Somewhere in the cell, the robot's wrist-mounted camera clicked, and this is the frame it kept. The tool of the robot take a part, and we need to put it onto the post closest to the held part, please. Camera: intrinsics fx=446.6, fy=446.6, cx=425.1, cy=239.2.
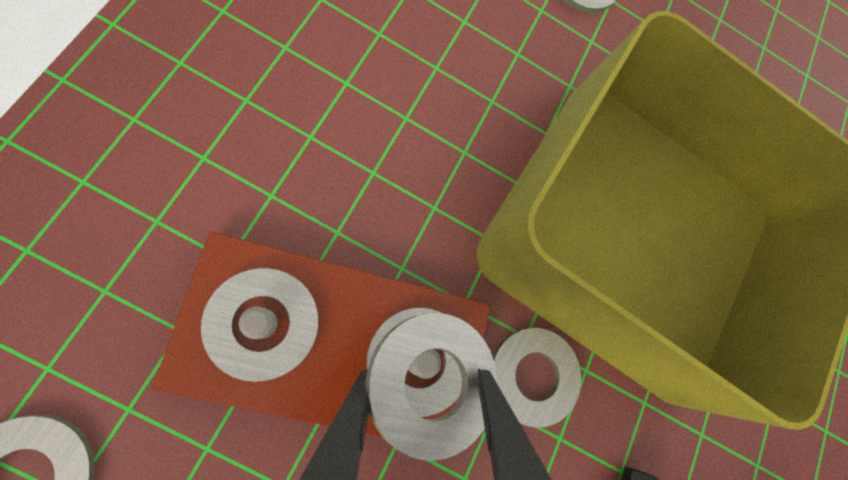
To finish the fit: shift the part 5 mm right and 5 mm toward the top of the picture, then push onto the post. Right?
Not yet. Swing the part's back end 12° left, pivoting on its leading end. Then make that move, and guide it straight on.
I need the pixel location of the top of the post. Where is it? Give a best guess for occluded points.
(427, 363)
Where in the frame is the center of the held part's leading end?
(431, 382)
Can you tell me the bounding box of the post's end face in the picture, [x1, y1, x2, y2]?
[416, 352, 437, 374]
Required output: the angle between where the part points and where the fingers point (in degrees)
41°
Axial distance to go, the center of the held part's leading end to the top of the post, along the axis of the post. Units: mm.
Can't tell exactly from nearly end-on: roughly 21 to 42 mm. A side view would help.
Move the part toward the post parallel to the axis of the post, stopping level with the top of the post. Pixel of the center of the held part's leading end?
(415, 375)
